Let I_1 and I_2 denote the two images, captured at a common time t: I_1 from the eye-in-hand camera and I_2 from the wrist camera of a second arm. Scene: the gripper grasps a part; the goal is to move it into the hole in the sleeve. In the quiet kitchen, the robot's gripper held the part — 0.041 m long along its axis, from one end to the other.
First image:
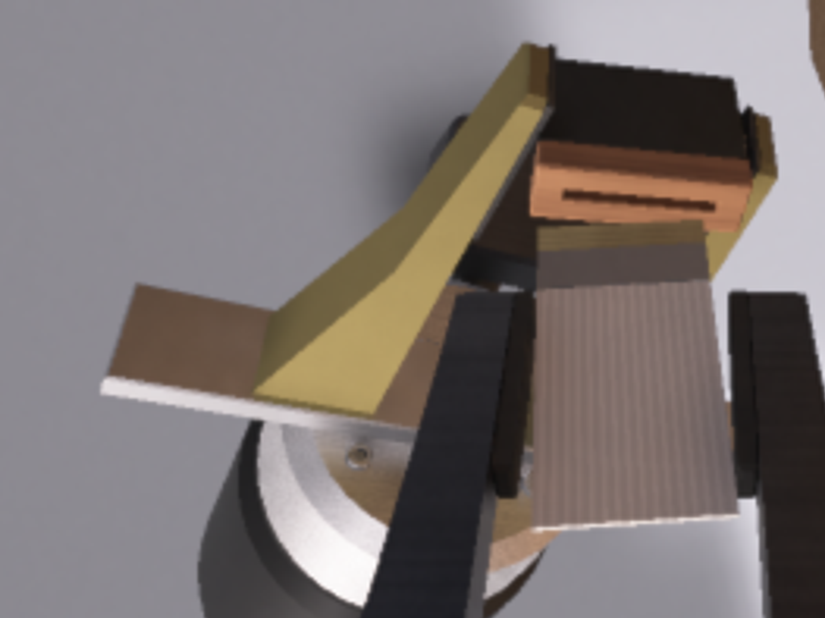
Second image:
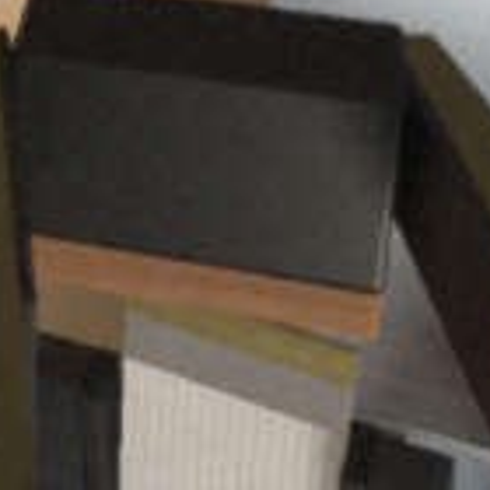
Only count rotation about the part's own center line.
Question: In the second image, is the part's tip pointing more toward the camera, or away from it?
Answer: Toward
